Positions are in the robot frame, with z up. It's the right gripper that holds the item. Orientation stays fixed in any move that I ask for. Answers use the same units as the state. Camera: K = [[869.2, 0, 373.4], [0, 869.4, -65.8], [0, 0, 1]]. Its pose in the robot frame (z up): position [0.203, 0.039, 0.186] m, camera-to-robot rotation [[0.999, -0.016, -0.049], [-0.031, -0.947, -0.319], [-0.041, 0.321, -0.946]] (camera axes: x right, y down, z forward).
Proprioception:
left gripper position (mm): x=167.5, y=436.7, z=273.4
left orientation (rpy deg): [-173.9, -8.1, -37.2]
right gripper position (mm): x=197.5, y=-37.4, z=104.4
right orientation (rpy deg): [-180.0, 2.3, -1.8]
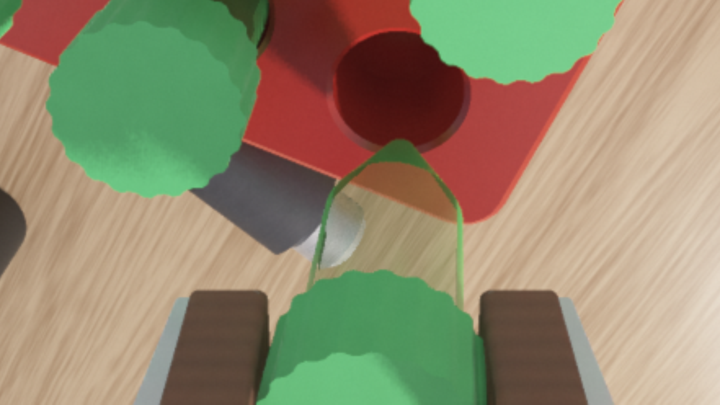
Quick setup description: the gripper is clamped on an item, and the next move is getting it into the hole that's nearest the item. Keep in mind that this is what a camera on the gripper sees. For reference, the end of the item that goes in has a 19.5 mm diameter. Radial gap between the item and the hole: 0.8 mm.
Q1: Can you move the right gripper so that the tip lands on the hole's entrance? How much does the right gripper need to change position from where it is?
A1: x=-0.2, y=9.4, z=-2.1
